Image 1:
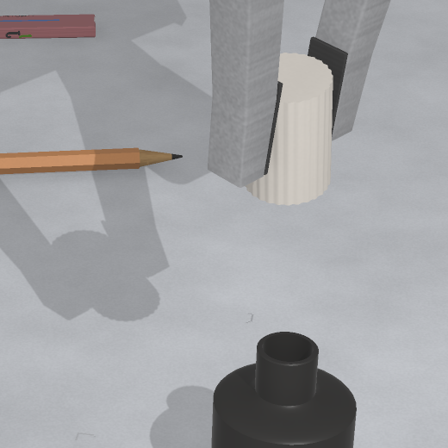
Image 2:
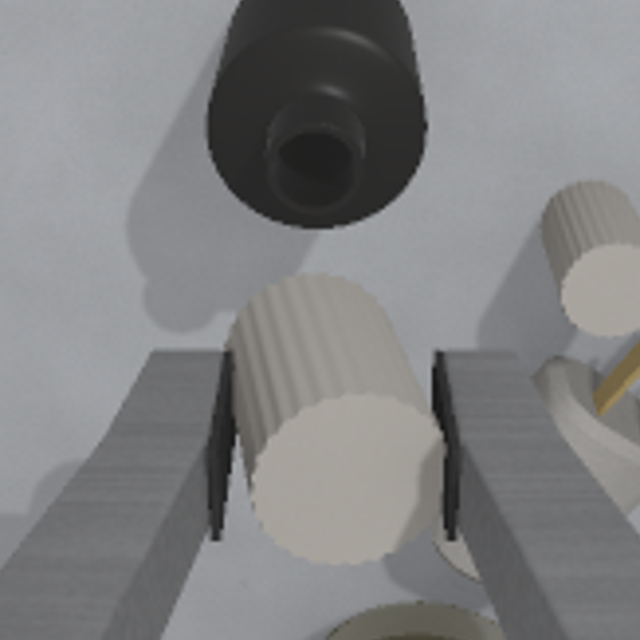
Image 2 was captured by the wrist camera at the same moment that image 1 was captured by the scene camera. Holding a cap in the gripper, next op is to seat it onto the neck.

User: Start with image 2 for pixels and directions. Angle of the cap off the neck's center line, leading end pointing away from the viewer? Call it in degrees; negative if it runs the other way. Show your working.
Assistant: Leading end at (309, 351)
20 mm back along its center line: (339, 444)
If it were straight, that would be at (305, 457)
The difference has a component of 13.1 px toward the viewer
At about 8.13 px/mm, that's 13.1 / 8.13 = 1.6 mm
Its rear end leans asin(1.6 / 20) = 5° that way, so its leading end points away from the viewer
So: 5

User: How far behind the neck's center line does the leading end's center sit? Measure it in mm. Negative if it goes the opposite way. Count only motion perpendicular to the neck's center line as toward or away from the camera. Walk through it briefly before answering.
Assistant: Image 2: leading end at (309, 351), neck at (314, 170)
Image 1: leading end at (286, 178), neck at (287, 347)
Let g be the gap along the axis, d the offset away from image 2's camera, and s the offset to the right in image 2
s ≈ 0.2 mm
In image 2 it looks 20.3 mm out along the axis: 0.4 g + 0.92 d = 20.3
In image 1 it looks 37.5 mm out along the axis: 0.84 g + 0.35 d - 0.42 s = 37.5
Solving: g = 43.4 mm, d = 3.2 mm
So: 3.2

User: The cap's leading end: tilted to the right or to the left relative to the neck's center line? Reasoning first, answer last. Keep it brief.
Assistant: Leading end at (309, 351)
20 mm back along its center line: (339, 444)
If it were straight, that would be at (305, 457)
The difference has a component of 33.3 px to the right
At about 10.03 px/mm, that's 33.3 / 10.03 = 3.3 mm
Its rear end leans asin(3.3 / 20) = 9° that way, so its leading end points to the left
So: Left

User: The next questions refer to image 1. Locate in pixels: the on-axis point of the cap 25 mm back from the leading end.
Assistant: (286, 85)

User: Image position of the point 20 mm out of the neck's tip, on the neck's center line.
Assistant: (292, 274)

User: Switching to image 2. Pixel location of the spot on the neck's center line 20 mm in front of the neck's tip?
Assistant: (312, 232)

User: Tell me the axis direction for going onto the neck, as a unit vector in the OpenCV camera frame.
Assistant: [0.00, -0.57, 0.82]

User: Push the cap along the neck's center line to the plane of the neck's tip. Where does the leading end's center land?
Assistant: (315, 190)

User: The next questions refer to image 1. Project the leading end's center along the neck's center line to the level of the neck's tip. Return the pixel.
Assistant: (276, 342)

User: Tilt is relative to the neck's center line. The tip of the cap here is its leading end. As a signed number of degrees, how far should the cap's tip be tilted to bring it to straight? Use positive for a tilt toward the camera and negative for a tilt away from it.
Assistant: +10°

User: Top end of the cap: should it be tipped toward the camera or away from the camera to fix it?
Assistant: away

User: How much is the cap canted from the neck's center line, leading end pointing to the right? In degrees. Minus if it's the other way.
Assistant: 3

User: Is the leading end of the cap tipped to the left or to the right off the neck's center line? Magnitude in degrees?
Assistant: Right, 3°
